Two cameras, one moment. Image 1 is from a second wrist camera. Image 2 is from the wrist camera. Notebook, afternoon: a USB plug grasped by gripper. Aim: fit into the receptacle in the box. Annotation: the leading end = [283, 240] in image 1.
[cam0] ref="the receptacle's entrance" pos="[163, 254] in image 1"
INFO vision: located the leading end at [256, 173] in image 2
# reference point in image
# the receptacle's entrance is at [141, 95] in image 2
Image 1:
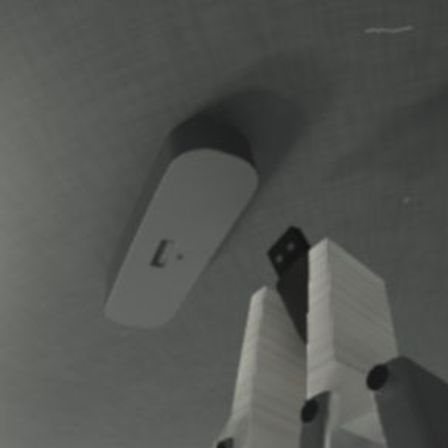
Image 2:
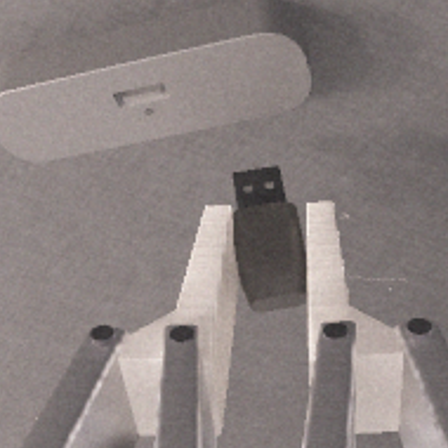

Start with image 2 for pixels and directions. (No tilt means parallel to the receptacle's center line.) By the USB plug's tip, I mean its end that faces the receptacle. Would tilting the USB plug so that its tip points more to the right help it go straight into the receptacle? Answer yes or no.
yes
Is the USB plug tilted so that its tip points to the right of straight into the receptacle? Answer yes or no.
no
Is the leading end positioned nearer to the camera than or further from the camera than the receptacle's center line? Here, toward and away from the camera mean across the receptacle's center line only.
further
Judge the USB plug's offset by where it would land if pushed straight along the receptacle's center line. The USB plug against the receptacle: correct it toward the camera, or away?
toward the camera
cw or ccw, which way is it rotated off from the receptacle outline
cw
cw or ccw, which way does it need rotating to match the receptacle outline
ccw
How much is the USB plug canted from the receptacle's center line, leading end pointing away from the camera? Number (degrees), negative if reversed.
-6
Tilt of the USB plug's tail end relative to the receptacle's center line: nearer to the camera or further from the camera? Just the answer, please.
further
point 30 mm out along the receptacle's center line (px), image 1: [171, 342]
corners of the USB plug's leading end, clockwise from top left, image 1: [290, 224], [301, 228], [276, 255], [265, 252]
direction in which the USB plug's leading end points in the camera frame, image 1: [-0.40, -0.74, 0.54]
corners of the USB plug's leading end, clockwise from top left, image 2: [231, 172], [279, 164], [279, 174], [233, 182]
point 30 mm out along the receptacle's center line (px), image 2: [132, 194]
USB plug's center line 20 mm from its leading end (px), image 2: [268, 241]
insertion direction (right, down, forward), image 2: [-0.06, -0.69, 0.73]
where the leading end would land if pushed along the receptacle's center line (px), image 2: [255, 160]
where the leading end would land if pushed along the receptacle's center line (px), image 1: [279, 229]
